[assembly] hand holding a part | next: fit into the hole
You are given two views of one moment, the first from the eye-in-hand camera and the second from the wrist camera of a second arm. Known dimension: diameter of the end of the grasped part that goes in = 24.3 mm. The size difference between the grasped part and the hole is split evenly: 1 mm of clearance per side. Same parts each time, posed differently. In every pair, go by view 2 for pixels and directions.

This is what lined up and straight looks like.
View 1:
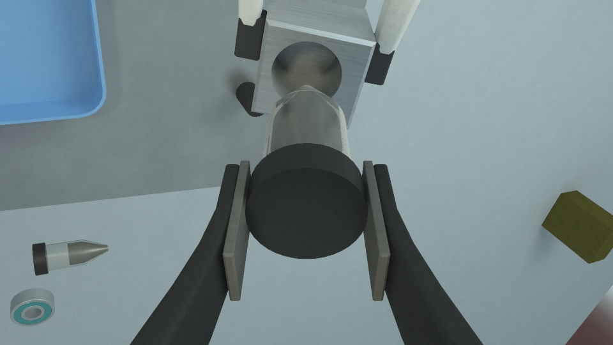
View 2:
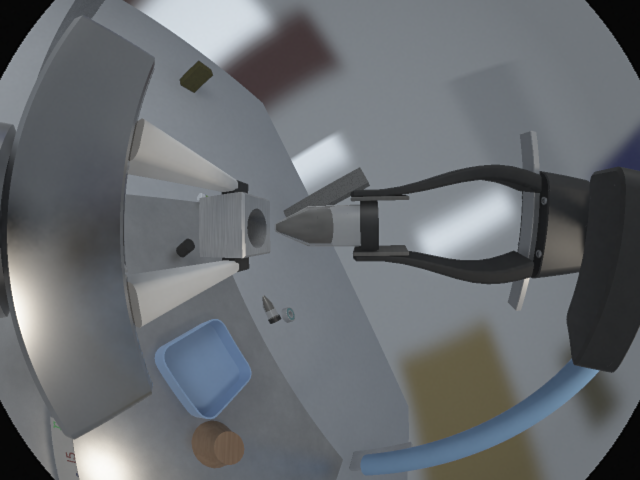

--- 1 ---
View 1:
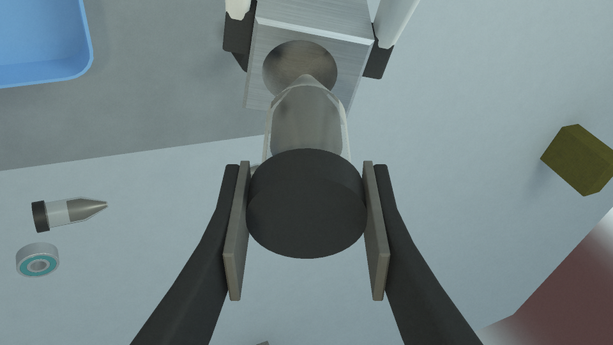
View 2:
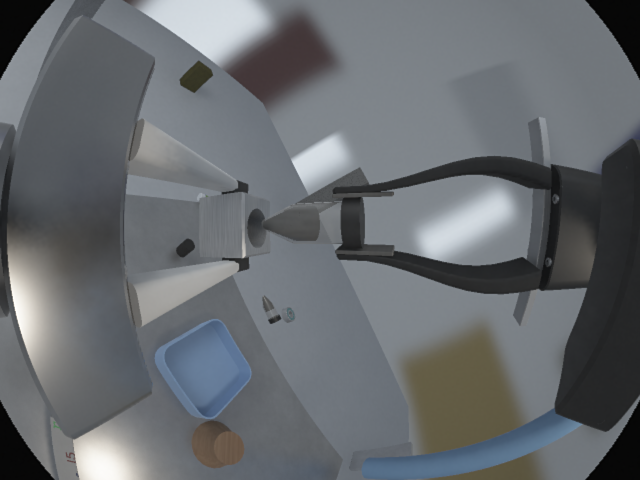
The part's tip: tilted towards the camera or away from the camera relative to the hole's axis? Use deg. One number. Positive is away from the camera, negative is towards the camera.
4

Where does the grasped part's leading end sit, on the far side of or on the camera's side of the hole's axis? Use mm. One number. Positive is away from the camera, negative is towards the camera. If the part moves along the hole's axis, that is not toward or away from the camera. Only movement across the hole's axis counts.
-1

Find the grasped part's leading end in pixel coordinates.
[263, 224]

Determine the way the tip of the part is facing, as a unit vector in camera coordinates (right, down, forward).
[-0.96, 0.00, 0.29]

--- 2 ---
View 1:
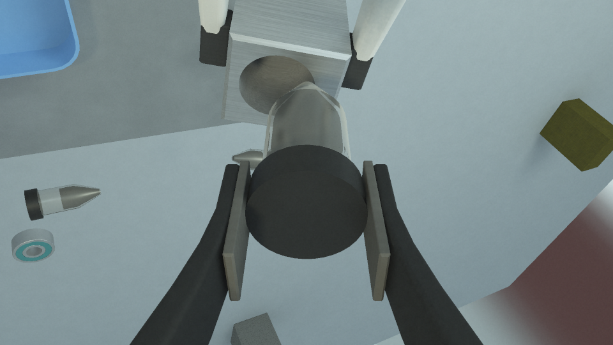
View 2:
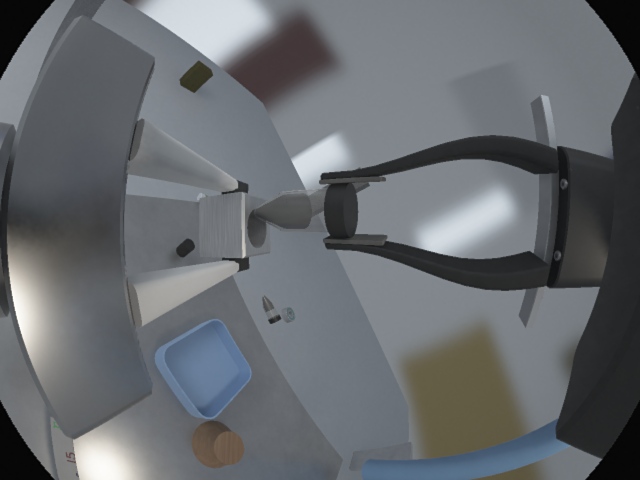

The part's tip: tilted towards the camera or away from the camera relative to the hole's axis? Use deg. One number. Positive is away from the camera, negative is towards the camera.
10

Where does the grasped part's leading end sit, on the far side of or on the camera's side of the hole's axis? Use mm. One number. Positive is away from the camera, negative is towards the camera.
-1

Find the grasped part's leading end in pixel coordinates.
[256, 212]

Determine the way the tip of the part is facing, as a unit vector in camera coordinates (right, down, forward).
[-0.92, -0.03, 0.40]
